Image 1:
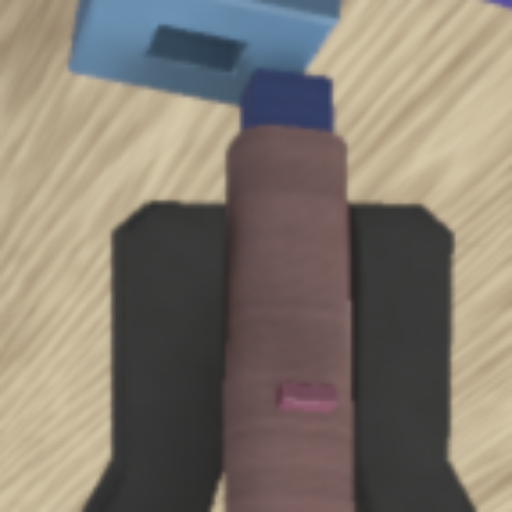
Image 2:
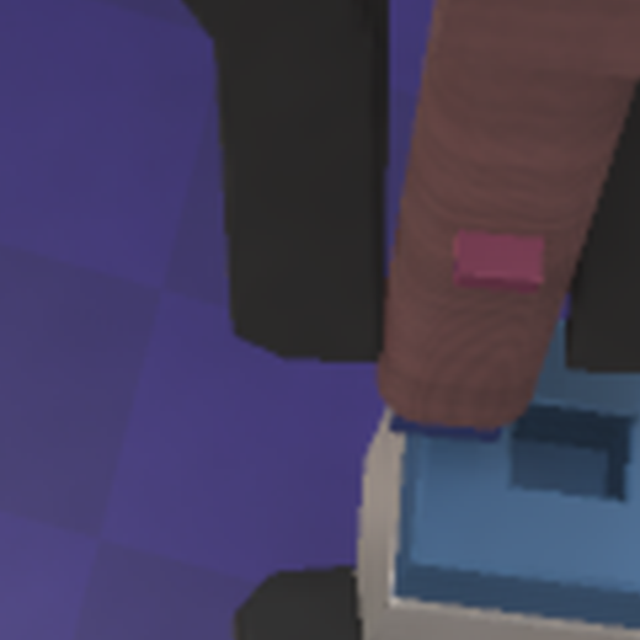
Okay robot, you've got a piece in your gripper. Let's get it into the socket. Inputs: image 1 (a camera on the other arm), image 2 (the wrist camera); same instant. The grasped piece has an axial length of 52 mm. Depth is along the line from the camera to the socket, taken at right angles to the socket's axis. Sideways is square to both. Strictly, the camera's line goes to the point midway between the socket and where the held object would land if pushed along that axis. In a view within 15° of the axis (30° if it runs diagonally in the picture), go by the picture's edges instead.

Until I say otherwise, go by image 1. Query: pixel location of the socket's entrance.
(196, 50)
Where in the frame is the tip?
(285, 84)
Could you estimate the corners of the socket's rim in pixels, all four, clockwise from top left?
(159, 25), (248, 44), (231, 75), (145, 57)
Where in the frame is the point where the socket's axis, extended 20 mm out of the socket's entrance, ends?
(164, 315)
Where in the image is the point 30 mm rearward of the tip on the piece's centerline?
(287, 491)
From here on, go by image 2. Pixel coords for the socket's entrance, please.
(571, 449)
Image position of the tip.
(446, 402)
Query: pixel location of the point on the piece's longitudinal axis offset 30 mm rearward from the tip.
(521, 100)
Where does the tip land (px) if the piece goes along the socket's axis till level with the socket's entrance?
(444, 405)
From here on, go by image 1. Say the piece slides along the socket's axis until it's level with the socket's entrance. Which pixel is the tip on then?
(286, 79)
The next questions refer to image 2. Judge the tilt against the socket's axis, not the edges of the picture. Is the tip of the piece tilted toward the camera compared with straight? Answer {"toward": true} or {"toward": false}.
{"toward": false}
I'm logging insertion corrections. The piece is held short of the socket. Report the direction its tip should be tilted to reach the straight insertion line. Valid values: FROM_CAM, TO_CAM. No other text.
TO_CAM
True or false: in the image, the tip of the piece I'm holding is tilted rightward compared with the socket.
True
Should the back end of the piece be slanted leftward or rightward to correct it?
It should be slanted rightward.
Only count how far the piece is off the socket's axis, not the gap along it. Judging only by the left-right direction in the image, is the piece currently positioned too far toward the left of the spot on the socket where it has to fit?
Yes
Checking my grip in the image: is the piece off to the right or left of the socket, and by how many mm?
Left, 7.1 mm
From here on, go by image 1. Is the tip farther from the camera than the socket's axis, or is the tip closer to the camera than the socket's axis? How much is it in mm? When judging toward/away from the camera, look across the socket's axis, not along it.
Farther, 2.9 mm
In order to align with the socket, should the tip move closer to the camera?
Yes
